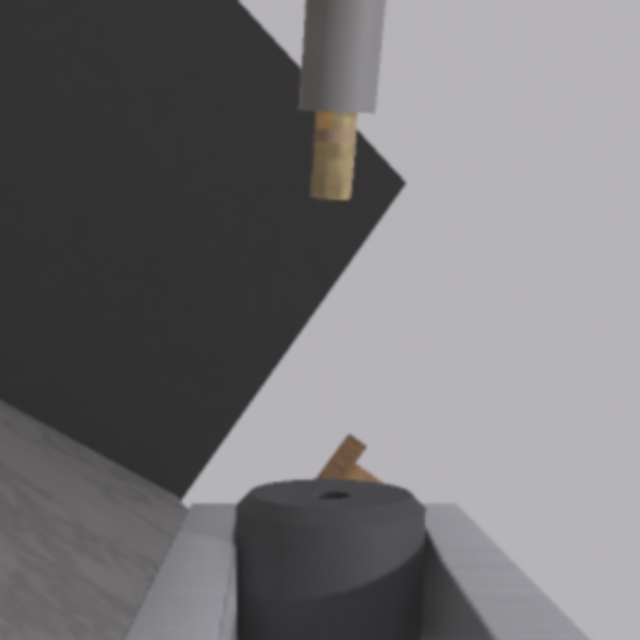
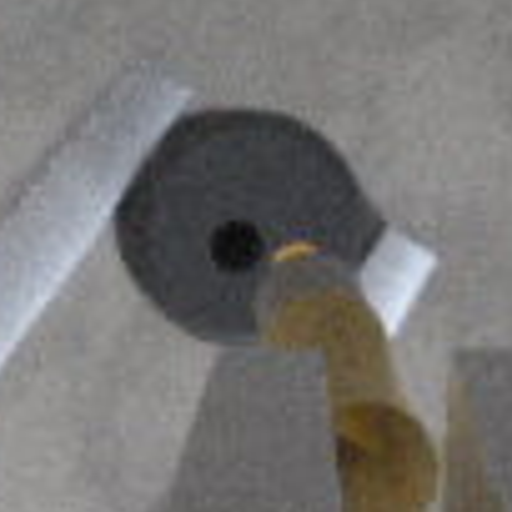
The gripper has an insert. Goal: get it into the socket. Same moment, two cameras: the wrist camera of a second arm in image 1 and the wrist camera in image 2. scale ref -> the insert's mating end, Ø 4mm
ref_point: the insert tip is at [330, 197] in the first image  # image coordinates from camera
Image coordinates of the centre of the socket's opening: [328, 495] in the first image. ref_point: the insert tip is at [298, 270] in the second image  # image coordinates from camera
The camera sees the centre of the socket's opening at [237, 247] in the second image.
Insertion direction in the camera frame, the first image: [0.00, 0.98, 0.21]
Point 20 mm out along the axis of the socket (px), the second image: [275, 267]

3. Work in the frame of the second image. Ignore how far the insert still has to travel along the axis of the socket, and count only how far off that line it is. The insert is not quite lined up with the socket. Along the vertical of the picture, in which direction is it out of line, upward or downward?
Upward

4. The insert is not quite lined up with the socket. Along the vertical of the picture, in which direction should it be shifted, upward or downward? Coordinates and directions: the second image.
Downward
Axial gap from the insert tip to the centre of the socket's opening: 30 mm
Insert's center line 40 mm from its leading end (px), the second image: [367, 492]
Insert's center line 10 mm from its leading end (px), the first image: [338, 85]

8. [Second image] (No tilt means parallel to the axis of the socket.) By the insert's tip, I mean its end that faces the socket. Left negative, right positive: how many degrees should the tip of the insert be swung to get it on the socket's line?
-5°

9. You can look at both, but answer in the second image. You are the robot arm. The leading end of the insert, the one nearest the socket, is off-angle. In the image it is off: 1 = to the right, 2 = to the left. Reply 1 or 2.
1

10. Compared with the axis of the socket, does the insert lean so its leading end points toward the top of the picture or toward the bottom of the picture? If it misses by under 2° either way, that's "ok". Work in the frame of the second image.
Up

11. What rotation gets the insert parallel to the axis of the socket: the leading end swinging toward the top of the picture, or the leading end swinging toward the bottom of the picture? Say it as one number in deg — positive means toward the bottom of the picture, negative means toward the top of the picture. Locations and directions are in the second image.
12
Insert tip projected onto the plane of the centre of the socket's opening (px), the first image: [324, 494]
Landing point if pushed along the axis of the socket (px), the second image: [236, 239]
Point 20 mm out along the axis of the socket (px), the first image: [332, 300]
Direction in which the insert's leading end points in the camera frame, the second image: [-0.03, -0.34, 0.94]
